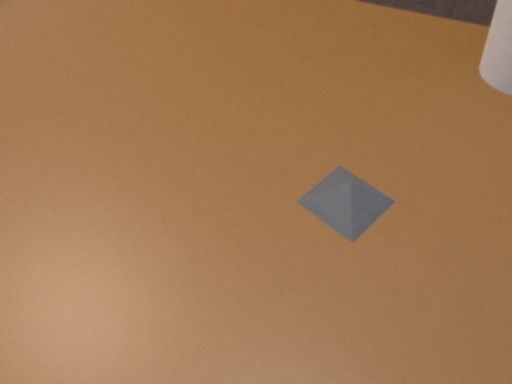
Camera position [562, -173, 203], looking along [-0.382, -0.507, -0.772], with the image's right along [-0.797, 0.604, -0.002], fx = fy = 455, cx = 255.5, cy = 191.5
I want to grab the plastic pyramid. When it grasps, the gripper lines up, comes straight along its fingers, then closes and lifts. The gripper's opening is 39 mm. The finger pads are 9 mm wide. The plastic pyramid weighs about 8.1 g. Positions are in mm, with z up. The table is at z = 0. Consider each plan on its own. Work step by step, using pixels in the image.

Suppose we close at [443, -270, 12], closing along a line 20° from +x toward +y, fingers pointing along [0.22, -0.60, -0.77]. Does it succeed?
Open fingertips: [306, 229] and [340, 180]
Their height above the table: 12 mm
Way in: a finger hits the plastic pyramid at [353, 183].
Answer: No

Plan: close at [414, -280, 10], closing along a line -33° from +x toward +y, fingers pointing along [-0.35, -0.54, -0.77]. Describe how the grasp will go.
Open fingertips: [316, 172] and [383, 167]
Their height above the table: 10 mm
Way in: clear.
The fingers overlap it by 6 mm from their tips.
They meet a corner or a slope.
That's too steep for friction to hold.
Answer: It slips out as the fingers close.
